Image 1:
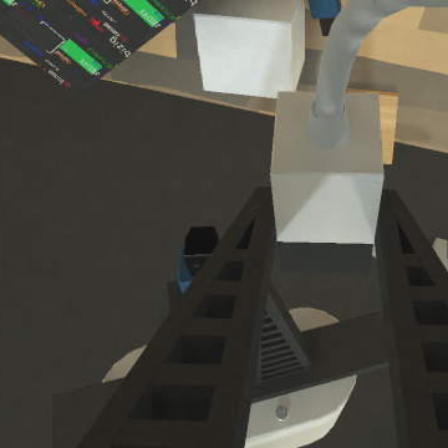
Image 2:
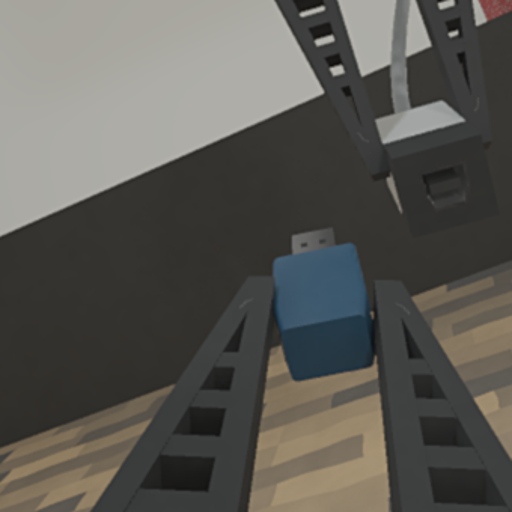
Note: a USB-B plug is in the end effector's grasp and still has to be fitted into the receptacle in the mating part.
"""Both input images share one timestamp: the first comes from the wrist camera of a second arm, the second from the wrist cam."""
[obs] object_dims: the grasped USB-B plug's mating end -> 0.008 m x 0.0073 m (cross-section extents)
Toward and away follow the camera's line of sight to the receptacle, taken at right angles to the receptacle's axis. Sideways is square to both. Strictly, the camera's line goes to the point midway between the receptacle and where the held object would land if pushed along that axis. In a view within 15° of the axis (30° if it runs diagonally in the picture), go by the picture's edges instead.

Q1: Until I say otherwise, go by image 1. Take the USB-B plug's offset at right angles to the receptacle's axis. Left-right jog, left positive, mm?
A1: -27 mm
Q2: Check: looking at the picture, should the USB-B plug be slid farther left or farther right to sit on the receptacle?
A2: Farther right
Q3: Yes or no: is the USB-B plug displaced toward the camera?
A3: No
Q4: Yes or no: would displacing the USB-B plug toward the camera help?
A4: Yes
